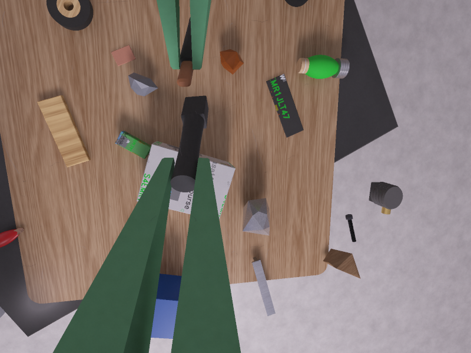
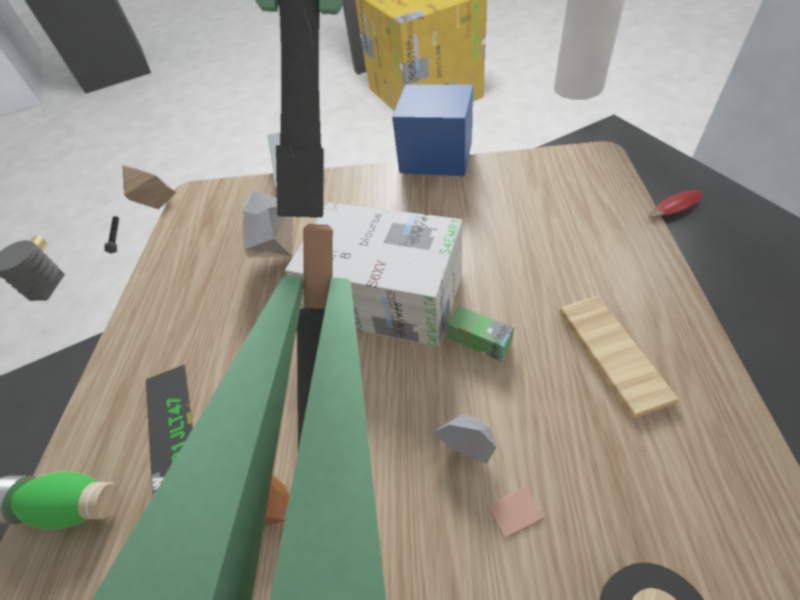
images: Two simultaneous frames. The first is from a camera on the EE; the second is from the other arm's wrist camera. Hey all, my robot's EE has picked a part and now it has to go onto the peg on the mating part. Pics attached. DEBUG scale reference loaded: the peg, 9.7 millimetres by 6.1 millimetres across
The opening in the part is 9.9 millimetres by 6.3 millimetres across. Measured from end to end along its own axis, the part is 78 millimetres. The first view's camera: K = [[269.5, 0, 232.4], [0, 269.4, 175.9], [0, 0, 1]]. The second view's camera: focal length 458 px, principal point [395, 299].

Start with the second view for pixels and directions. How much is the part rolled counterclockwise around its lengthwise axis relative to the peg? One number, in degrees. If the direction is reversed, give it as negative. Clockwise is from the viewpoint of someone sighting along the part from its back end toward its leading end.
6

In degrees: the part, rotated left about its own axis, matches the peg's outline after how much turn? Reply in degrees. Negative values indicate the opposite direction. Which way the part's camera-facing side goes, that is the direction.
6

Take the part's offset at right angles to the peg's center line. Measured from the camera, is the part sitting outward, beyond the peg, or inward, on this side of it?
Outward

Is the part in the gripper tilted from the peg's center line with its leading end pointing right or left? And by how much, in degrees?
0 degrees

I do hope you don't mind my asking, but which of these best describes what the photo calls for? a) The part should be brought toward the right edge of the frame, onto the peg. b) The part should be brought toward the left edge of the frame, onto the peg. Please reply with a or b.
a

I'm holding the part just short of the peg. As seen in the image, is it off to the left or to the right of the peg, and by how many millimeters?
To the left, 6 mm

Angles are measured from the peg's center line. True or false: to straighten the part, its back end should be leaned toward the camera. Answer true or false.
false

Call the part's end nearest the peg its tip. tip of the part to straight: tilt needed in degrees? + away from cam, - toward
-3°

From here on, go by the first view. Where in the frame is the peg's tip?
[183, 83]

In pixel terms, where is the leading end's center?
[197, 103]

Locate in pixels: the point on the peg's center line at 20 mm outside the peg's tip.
[180, 100]

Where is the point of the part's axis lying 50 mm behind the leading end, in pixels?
[189, 148]

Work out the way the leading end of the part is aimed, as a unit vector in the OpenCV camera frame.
[0.00, -0.72, 0.69]

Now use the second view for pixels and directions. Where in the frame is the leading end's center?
[301, 215]

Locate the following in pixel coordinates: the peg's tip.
[318, 224]

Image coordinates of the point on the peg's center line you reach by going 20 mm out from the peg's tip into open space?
[318, 159]

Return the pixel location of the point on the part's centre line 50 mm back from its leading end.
[300, 58]

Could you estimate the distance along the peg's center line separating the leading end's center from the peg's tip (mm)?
2 mm

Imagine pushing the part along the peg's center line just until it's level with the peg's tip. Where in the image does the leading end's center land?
[301, 220]

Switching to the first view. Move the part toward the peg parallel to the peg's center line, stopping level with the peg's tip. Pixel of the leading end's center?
[197, 102]
